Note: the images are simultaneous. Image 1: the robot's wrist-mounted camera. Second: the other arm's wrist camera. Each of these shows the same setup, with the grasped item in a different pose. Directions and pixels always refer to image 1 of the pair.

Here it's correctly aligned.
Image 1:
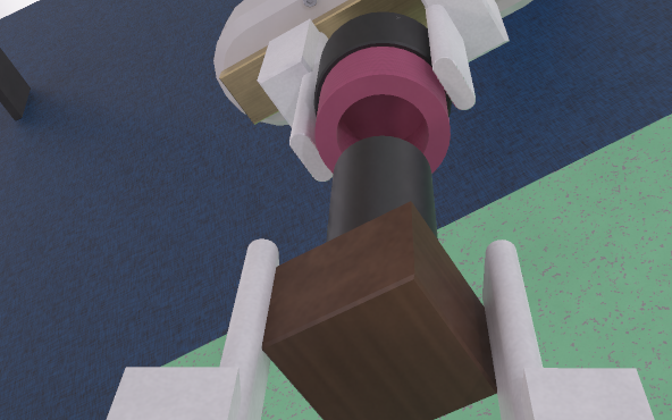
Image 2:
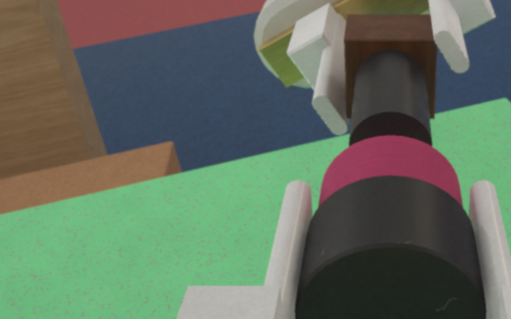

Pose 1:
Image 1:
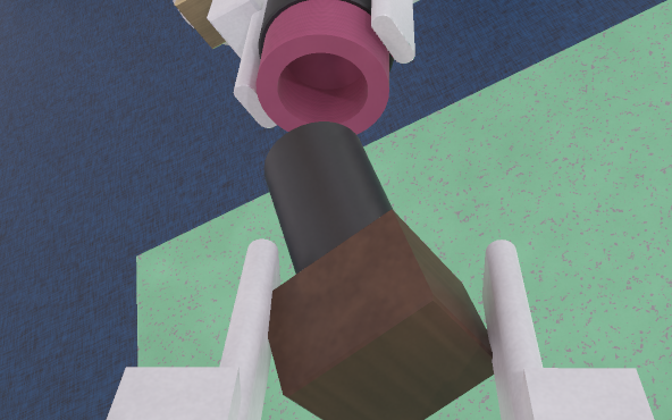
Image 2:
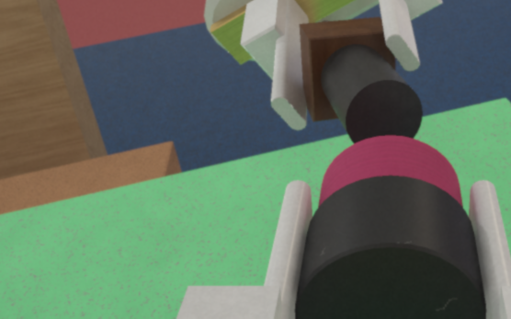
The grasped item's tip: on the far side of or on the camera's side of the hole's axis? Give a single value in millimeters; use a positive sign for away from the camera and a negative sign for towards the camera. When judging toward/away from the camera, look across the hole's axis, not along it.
-3
